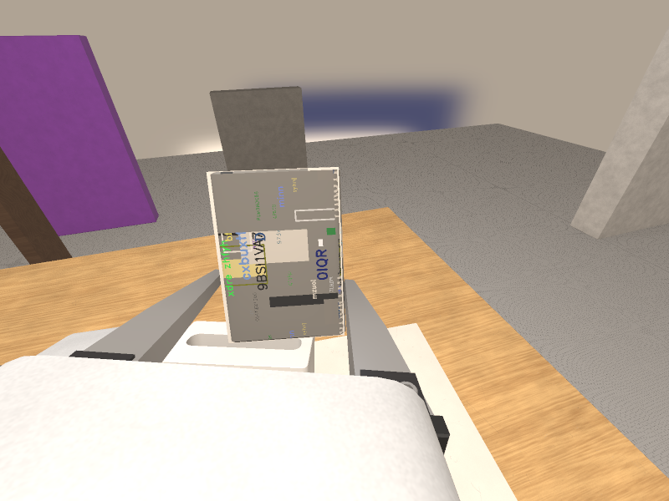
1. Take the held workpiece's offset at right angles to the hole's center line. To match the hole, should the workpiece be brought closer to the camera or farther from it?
Farther

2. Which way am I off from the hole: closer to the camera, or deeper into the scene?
Closer to the camera.

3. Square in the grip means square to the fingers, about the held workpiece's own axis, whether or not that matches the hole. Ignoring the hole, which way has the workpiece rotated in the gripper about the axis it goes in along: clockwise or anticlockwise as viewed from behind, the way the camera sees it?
anticlockwise

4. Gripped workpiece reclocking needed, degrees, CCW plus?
-3°

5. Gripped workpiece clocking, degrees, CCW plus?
+3°

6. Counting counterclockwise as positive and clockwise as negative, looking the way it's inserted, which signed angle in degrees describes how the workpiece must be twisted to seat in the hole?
-6°

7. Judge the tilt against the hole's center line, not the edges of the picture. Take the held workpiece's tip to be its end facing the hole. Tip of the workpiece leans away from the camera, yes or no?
No

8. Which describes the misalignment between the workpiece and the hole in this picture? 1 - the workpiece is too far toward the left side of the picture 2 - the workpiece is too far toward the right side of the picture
2

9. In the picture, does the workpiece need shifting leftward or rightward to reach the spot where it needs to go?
It needs shifting leftward.

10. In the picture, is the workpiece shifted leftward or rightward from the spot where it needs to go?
It's shifted rightward.

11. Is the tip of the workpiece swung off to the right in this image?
Yes.

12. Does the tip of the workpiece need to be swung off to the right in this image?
No.
